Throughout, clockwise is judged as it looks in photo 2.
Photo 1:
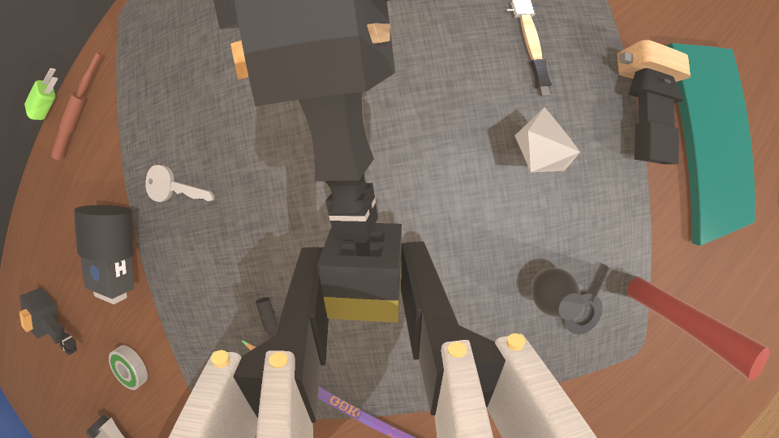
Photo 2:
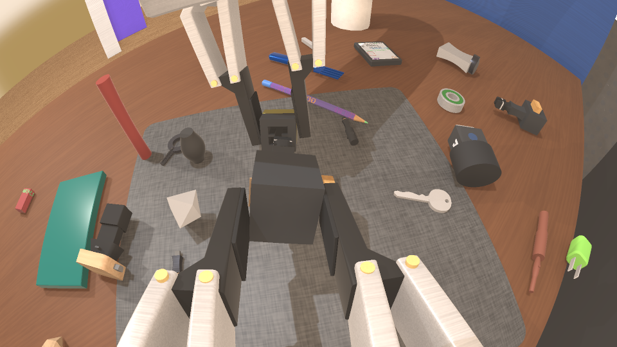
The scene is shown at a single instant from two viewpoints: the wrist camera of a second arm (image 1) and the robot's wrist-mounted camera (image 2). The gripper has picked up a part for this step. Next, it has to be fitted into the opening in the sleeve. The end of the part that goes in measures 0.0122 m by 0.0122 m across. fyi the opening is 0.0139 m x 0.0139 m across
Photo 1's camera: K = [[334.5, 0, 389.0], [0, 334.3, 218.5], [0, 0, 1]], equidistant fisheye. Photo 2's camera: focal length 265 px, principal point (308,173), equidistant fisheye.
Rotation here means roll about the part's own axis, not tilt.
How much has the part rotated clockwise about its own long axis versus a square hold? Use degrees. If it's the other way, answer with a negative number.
9
